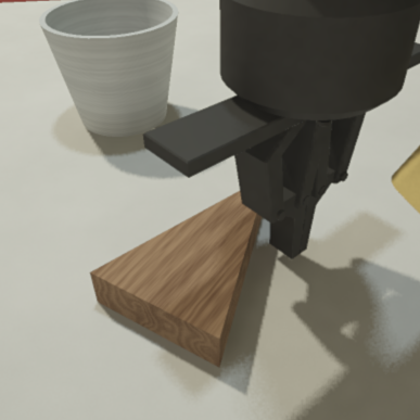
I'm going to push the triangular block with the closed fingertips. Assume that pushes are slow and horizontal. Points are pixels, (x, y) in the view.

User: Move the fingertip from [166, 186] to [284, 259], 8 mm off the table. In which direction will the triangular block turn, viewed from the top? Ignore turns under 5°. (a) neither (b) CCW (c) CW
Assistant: c

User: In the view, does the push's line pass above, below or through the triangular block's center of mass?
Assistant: Above it

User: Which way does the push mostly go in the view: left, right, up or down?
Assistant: right
